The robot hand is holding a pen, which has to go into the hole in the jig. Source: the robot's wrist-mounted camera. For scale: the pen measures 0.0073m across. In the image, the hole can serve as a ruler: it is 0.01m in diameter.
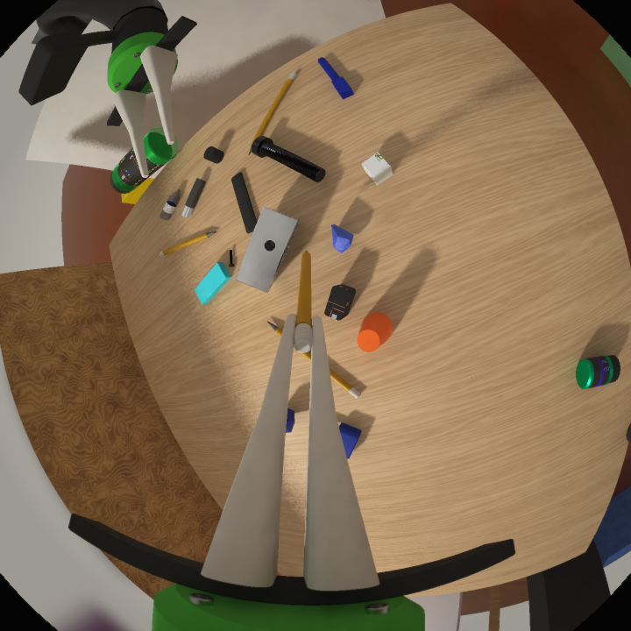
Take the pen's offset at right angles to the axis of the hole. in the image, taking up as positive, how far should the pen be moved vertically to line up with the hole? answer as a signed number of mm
+4 mm
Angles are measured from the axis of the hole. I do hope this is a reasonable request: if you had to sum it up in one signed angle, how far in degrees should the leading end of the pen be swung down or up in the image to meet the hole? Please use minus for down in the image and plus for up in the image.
-10°
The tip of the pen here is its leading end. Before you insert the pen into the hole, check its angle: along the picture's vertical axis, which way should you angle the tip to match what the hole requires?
Down
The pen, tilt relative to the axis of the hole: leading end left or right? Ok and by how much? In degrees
0°
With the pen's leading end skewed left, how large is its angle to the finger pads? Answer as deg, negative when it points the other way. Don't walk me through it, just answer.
1
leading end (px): [306, 250]
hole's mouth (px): [269, 245]
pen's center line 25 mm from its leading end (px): [306, 260]
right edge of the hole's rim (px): [275, 245]
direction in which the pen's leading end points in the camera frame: [-0.02, -0.52, 0.85]
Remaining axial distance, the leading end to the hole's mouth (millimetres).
Unclear when looking along the axis: about 4 to 28 mm. A side view would help.
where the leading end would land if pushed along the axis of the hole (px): [306, 249]
